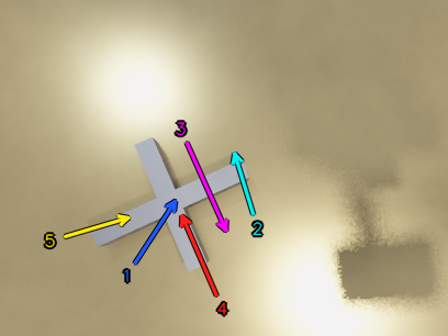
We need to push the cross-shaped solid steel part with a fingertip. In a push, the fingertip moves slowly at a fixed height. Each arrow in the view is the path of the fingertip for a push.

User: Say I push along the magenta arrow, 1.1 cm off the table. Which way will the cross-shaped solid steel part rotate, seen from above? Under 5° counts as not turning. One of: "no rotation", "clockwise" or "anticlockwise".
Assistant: clockwise
